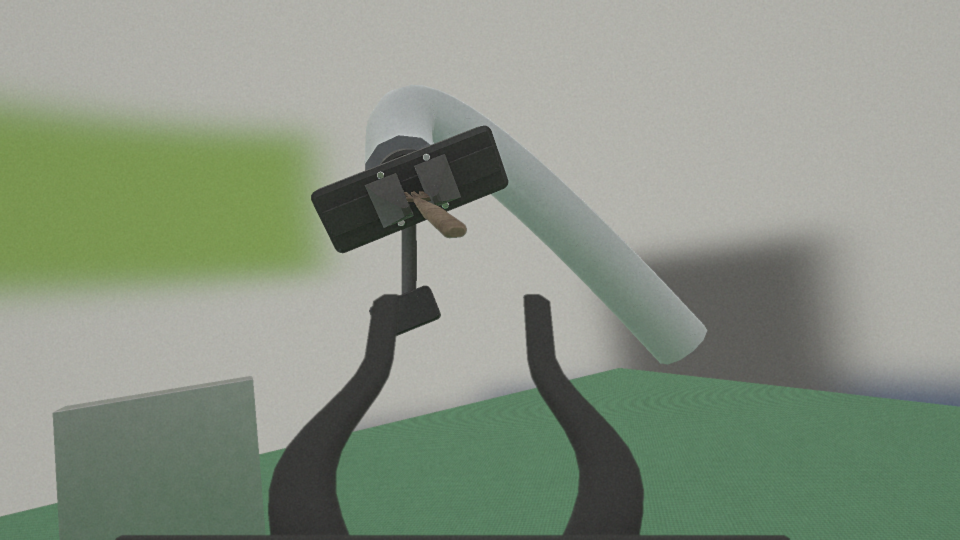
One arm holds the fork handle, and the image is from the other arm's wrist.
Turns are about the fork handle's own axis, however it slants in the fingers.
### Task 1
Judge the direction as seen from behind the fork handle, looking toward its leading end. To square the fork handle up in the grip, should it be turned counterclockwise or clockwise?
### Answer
clockwise
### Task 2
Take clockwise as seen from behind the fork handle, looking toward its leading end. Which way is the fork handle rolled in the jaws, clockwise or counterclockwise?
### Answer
counterclockwise
